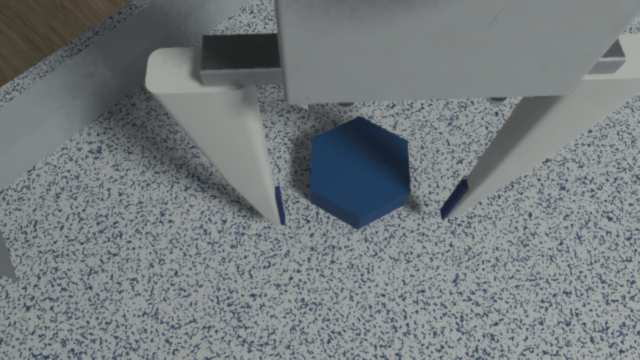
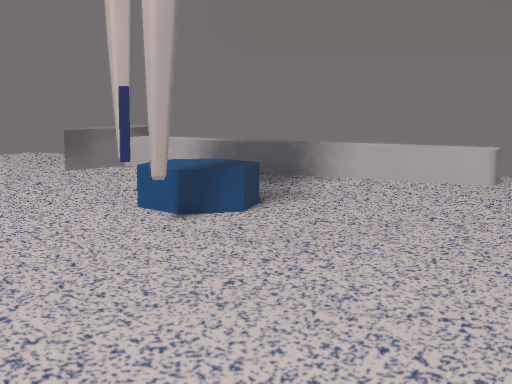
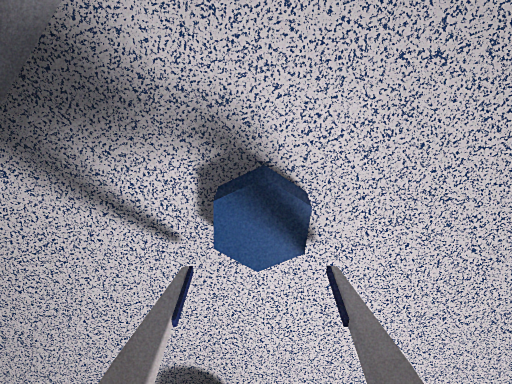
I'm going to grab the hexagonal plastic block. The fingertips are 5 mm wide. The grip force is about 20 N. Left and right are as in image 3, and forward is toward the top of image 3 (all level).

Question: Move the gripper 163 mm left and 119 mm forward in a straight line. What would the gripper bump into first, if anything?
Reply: The hexagonal plastic block
